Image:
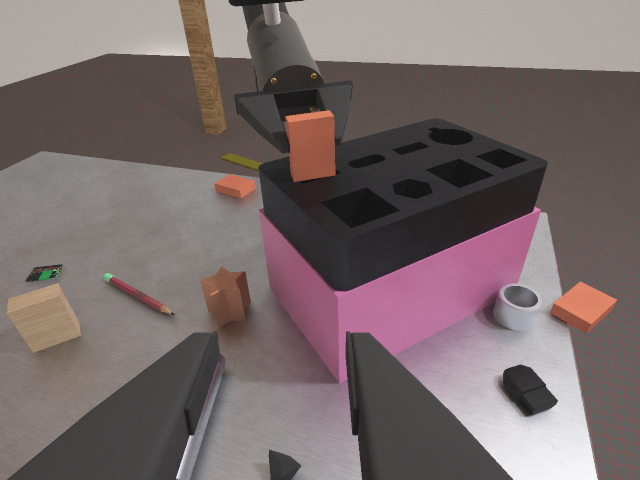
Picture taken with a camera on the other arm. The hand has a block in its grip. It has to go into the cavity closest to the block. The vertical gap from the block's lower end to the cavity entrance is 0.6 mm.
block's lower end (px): (313, 175)
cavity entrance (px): (318, 175)
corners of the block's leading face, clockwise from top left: (291, 174), (331, 168), (335, 175), (294, 182)
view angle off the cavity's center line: 64°
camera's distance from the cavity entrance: 34.7 cm
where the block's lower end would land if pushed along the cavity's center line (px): (313, 175)
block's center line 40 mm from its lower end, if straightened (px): (310, 127)

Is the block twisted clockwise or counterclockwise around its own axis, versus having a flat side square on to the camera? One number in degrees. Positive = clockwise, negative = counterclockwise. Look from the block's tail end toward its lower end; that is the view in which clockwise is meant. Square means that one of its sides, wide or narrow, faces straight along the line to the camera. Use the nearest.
-12

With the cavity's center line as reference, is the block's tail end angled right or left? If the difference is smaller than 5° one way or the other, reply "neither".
neither

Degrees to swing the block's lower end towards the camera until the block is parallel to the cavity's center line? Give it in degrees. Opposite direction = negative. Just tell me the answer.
2

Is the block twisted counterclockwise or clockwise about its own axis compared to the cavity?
clockwise

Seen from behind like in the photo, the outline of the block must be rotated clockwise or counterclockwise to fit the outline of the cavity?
counterclockwise
